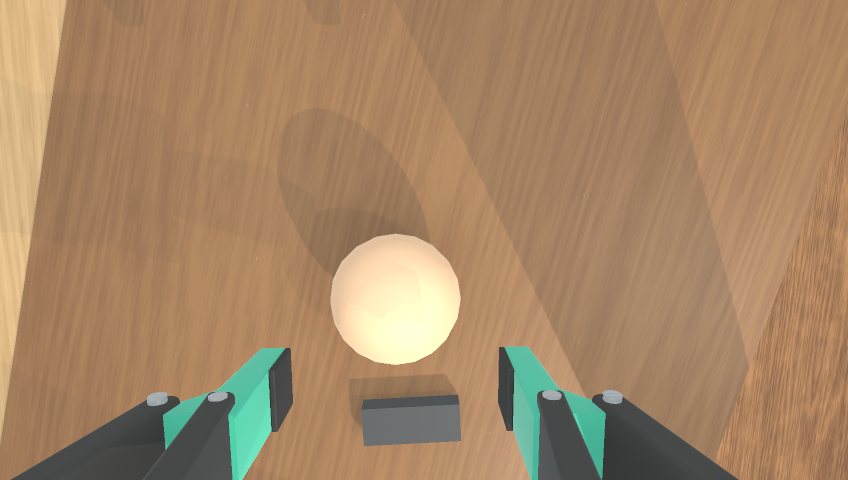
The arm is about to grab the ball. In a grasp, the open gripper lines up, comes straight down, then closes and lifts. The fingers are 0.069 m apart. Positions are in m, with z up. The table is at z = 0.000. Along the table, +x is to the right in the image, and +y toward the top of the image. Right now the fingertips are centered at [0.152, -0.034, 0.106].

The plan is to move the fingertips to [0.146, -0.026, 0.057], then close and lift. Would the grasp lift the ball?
No
